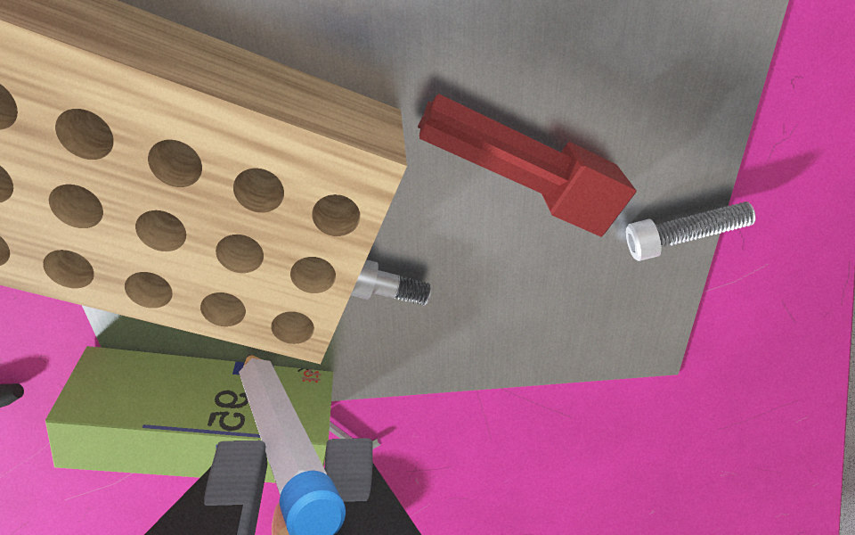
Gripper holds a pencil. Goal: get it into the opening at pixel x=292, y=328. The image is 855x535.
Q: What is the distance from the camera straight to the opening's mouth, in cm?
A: 21.4 cm
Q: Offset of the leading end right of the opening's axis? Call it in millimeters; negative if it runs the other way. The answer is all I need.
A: -11
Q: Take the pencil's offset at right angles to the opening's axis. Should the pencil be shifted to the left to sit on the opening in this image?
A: No
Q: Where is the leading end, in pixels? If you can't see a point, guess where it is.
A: (249, 355)
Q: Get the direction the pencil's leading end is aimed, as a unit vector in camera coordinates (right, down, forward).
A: [-0.39, -0.19, 0.90]
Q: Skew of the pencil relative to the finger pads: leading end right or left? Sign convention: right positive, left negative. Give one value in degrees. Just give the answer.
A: -18
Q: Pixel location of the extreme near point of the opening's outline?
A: (296, 311)
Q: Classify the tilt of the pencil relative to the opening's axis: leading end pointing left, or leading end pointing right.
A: left
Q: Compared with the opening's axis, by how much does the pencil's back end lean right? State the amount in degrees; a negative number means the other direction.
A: 12
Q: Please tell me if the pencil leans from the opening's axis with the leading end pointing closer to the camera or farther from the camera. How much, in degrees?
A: farther, 27°
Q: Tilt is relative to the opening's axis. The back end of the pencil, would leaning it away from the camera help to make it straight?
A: Yes
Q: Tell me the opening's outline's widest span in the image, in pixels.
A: 43 px
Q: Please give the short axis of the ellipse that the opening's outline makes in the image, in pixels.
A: 32 px
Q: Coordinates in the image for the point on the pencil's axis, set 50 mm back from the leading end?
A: (278, 426)
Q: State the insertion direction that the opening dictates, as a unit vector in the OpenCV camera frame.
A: [-0.08, -0.58, 0.81]
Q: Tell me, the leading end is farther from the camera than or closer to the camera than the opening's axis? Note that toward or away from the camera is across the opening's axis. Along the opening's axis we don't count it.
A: closer
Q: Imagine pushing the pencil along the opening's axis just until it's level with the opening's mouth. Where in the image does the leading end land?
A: (263, 298)
